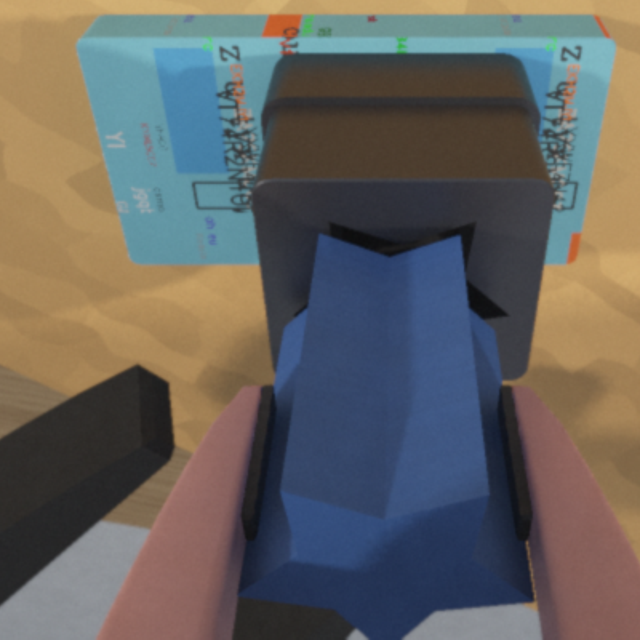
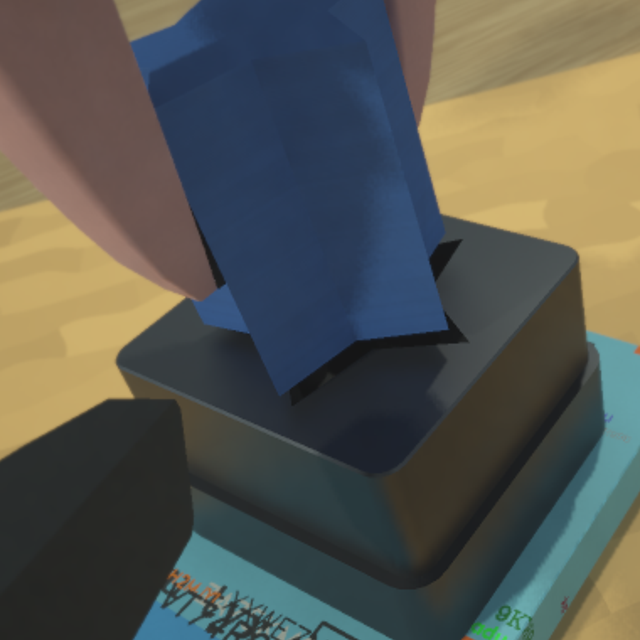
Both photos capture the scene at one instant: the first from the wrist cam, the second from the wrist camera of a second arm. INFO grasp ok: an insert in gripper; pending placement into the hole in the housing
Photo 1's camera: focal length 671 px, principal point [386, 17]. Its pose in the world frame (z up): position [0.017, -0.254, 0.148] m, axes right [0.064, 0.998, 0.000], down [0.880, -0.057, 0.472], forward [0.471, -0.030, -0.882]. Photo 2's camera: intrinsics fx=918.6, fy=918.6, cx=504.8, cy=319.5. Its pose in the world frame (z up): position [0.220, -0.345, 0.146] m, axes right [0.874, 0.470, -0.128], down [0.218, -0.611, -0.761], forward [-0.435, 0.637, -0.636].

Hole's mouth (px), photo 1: [401, 291]
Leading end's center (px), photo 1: [389, 304]
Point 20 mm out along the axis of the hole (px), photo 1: [403, 385]
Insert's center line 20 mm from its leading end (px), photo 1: [387, 398]
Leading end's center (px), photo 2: [337, 298]
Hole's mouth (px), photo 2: [350, 303]
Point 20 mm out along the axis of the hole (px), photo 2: [320, 202]
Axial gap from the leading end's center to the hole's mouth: 3.0 mm
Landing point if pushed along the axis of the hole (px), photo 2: [341, 312]
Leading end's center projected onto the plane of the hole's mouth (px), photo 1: [389, 291]

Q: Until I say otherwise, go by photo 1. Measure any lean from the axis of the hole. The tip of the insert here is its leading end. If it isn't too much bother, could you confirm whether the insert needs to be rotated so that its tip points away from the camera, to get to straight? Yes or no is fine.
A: No

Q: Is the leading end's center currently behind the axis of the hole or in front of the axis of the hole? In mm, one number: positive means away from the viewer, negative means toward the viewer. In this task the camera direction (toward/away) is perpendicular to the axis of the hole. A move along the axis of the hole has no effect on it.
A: 0.1

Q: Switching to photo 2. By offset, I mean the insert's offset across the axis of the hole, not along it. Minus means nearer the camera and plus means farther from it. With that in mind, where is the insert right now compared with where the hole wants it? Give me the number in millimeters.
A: -1.7 mm
